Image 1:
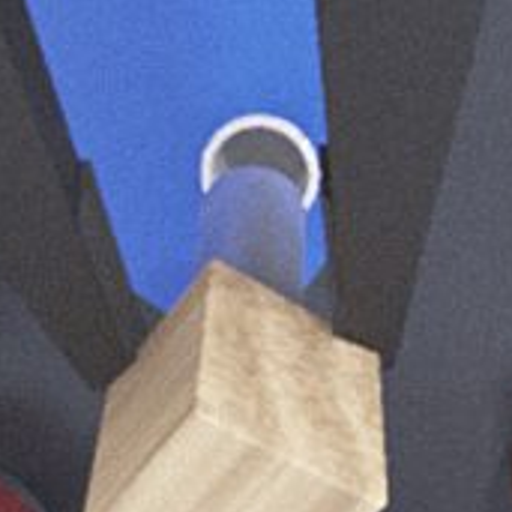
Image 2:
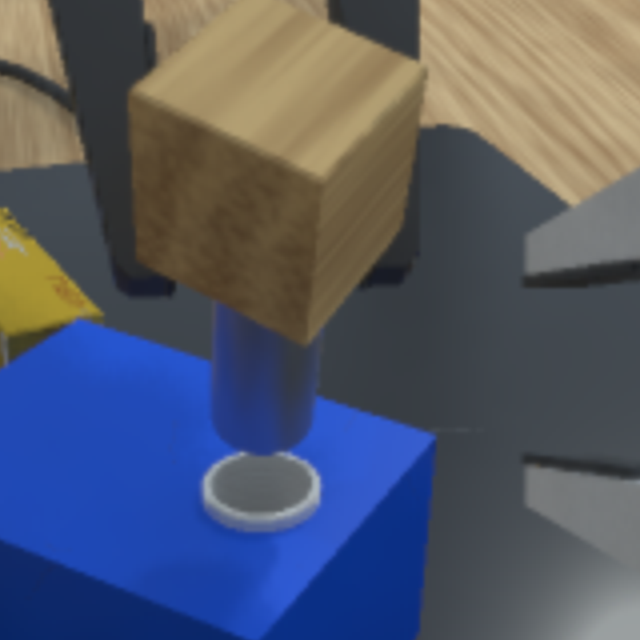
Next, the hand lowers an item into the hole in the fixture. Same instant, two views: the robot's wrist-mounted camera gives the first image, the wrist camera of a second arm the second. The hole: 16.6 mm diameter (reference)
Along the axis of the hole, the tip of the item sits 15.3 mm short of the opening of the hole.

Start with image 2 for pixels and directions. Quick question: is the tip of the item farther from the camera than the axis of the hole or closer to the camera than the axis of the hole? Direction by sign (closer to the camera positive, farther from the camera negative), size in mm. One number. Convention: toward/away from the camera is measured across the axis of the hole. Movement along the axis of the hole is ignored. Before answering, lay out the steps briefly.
Image 2: tip at [262, 413], hole at [261, 483]
Image 1: tip at [253, 211], hole at [259, 175]
Let g be the gap along the axis, d the offset away from image 2's camera, and s the offset to the right in image 2
s ≈ 0.0 mm
In image 2 it looks 10.8 mm out along the axis: 0.8 g + 0.6 d = 10.8
In image 1 it looks 5.5 mm out along the axis: 0.21 g - 0.95 d - 0.21 s = 5.5
Solving: g = 15.3 mm, d = -2.4 mm
Final answer: 2.4
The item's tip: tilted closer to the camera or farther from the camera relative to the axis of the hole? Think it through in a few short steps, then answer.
If it were straight, the item would be seen about 56° from end-on
It's seen about 37° from end-on
Its tail end leans 56 - 37 = 19° closer to the camera, so its tip points farther from the camera
Final answer: Farther
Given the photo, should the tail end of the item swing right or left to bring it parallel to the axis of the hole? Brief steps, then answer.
Tip at [262, 413]
50 mm back along its center line: [277, 178]
If it were straight, that would be at [263, 109]
The difference has a component of 14.1 px right
At about 7.68 px/mm, that's 14.1 / 7.68 = 1.8 mm
Its tail end leans asin(1.8 / 50) = 2° that way, so its tip points left
Final answer: Left
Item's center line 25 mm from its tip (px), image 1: [246, 308]
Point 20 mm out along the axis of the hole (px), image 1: [251, 203]
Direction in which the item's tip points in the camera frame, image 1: [-0.06, -0.62, 0.78]
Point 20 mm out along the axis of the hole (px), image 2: [262, 380]
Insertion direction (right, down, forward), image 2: [-0.08, 0.85, 0.52]
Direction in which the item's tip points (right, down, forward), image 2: [-0.15, 0.62, 0.77]
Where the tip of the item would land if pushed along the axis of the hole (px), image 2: [262, 491]
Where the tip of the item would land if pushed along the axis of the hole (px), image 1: [259, 189]
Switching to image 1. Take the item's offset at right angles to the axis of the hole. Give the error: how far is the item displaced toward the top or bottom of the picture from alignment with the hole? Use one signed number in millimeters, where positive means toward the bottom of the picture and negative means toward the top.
+2.3 mm
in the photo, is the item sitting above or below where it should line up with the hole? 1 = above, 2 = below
2
